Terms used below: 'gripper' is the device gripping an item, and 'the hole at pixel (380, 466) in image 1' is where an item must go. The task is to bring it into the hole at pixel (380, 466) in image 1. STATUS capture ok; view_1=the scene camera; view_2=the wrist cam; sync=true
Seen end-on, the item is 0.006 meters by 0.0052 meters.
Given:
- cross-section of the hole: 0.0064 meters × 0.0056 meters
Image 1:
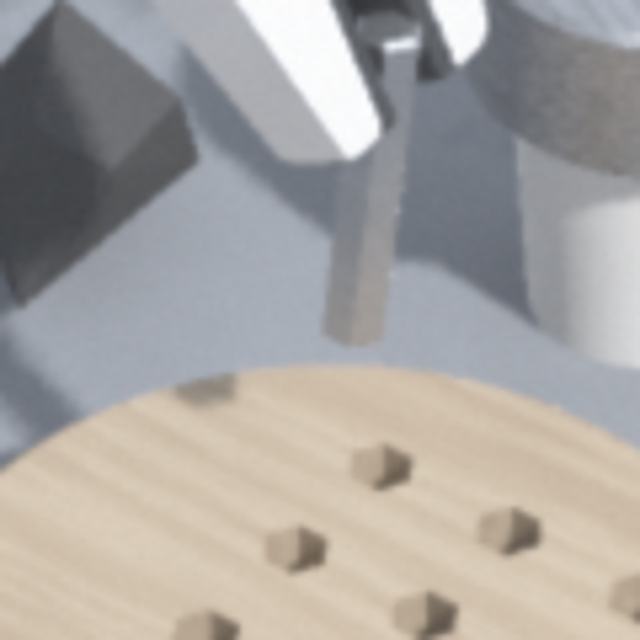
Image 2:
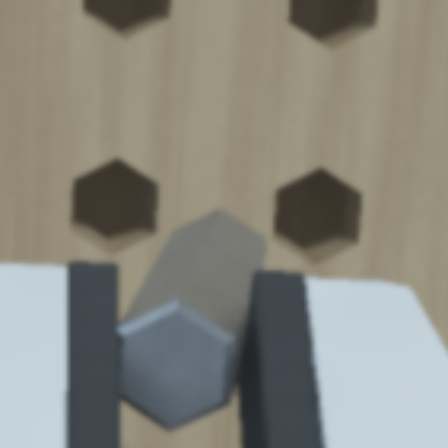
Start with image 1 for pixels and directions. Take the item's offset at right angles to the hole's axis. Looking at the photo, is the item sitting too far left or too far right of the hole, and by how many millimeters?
Too far left, 3 mm
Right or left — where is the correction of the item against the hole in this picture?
Right
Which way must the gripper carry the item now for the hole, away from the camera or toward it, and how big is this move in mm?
Away from the camera, 4 mm.
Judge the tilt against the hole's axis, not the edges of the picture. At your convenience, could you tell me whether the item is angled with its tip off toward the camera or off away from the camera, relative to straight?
Toward
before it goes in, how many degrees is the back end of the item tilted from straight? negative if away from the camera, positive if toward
-7.0°
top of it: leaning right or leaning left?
right
